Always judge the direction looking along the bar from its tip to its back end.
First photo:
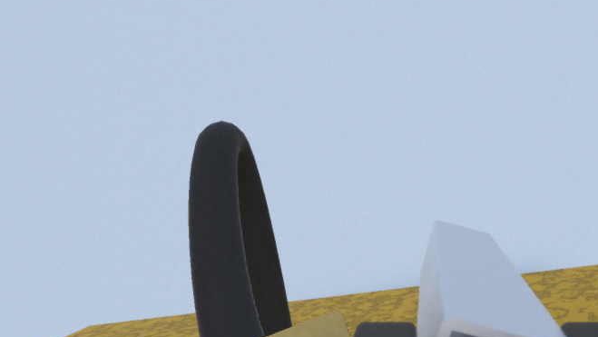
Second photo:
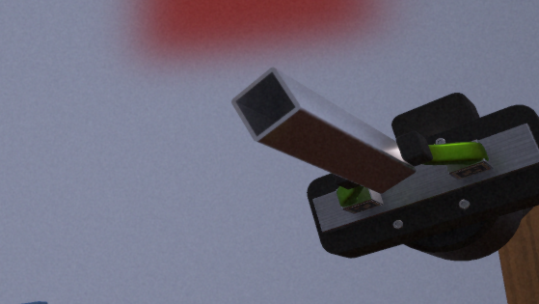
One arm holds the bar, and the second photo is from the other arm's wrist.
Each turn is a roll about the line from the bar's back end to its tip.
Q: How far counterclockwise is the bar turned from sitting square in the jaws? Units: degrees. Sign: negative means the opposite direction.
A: 14.6
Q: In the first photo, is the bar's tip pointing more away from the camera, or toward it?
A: Away
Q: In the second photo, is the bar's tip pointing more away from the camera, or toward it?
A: Toward
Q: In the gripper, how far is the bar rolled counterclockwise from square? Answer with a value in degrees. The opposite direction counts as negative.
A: 14.6
